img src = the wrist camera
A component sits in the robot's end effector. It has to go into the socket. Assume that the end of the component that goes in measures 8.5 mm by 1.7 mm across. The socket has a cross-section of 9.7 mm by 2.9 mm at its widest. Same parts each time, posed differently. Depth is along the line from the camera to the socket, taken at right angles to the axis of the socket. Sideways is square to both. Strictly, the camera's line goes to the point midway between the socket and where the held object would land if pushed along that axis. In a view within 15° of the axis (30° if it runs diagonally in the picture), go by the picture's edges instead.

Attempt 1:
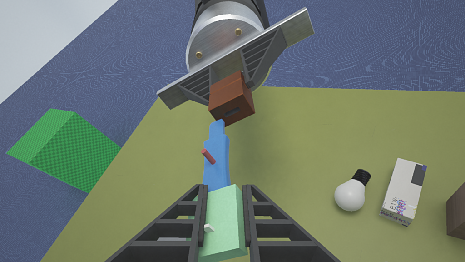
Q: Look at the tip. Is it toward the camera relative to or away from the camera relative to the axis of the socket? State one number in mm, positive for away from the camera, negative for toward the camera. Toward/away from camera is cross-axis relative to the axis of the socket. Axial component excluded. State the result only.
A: 5

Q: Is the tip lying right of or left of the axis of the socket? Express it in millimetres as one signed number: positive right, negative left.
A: -8

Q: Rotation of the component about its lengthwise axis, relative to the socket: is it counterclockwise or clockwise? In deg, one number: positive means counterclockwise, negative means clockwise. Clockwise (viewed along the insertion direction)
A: -3

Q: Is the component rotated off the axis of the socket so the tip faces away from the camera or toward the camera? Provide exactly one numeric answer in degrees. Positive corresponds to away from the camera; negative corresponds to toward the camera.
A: -4
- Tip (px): [216, 121]

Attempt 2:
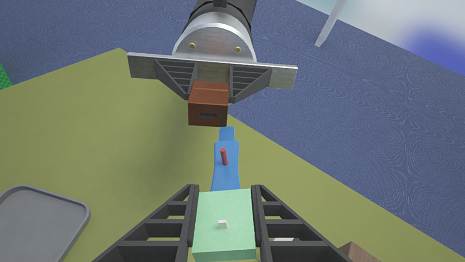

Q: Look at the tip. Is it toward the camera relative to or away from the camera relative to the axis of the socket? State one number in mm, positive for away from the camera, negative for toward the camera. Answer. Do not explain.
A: 7

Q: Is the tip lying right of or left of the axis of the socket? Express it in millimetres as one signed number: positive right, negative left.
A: 11

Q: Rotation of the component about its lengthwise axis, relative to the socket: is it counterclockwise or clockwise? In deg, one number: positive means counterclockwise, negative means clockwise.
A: 11

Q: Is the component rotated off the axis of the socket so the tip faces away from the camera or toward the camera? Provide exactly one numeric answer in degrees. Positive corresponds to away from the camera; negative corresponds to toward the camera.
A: -3
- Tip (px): [226, 127]

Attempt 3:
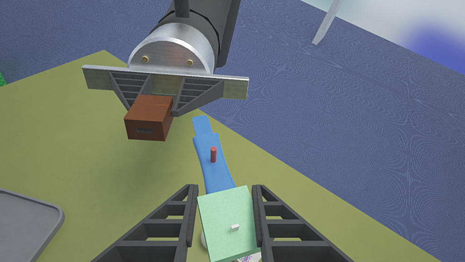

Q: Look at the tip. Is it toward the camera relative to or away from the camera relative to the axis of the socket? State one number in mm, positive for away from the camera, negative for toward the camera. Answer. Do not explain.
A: -24

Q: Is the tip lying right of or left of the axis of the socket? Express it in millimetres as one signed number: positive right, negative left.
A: 25

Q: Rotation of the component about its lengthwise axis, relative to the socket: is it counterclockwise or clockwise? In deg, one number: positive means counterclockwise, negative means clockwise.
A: 2

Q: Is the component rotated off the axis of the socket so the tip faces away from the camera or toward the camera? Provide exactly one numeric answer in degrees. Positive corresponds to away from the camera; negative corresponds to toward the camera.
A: -5
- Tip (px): [199, 116]

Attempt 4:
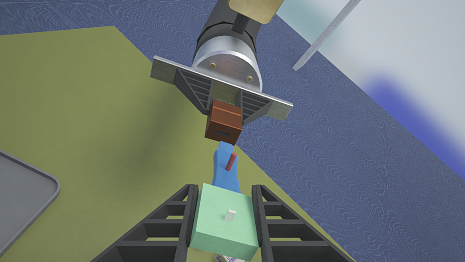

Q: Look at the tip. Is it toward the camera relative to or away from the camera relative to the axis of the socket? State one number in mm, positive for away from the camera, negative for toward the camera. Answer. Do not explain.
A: -5

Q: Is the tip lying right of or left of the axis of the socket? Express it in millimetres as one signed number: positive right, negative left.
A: 2

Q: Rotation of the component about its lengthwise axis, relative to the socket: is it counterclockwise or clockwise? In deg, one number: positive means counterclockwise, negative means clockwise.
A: 0

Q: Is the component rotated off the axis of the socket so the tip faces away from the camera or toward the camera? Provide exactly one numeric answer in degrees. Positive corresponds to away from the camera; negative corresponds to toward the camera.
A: 11
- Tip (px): [226, 143]

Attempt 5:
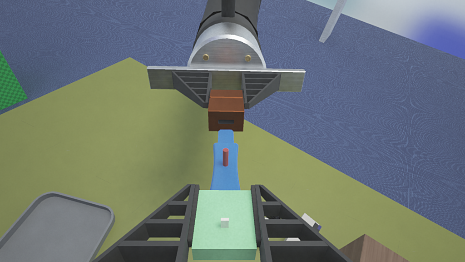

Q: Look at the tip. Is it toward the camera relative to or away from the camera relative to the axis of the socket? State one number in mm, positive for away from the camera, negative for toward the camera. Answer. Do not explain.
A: 0

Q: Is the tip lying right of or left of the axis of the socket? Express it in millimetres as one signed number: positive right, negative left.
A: 0

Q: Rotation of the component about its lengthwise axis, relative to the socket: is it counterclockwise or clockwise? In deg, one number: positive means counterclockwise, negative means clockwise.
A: 0

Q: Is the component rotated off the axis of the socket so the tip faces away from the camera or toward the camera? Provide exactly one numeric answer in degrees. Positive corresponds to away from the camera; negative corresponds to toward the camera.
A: 0
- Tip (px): [225, 130]

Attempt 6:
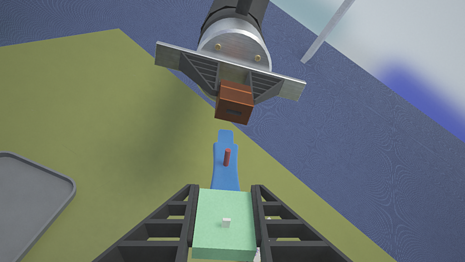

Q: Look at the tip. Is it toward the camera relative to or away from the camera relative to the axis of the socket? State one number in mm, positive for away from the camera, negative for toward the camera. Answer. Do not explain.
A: 3

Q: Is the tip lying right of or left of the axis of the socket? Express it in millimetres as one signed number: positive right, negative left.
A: -5

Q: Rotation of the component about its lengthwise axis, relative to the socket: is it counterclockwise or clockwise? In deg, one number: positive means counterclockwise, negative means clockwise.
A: 8

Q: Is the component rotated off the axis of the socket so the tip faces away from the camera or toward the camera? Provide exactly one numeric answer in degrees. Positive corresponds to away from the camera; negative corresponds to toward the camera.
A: 0
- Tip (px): [225, 130]

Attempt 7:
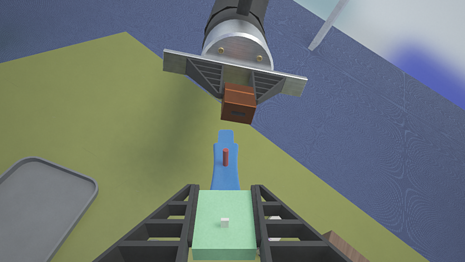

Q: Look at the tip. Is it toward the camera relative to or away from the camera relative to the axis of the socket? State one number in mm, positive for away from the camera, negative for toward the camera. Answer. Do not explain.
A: -5

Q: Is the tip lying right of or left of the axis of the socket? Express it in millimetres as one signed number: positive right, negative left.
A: -8

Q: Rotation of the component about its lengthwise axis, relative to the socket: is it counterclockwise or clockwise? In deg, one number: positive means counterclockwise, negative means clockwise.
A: 10

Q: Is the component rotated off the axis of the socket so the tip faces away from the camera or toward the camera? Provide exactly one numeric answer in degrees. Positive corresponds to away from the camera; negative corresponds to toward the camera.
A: 2
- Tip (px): [225, 130]

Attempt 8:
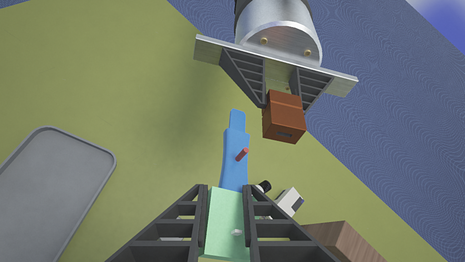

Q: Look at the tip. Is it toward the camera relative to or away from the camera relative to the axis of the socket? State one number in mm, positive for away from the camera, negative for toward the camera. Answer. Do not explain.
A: -22

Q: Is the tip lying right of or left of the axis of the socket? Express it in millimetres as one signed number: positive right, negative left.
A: -25

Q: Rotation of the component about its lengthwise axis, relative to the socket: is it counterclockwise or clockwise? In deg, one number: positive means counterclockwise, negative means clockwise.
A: -9

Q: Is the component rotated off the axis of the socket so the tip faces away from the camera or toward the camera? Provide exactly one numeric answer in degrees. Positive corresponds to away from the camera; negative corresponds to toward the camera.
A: -2
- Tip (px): [238, 110]
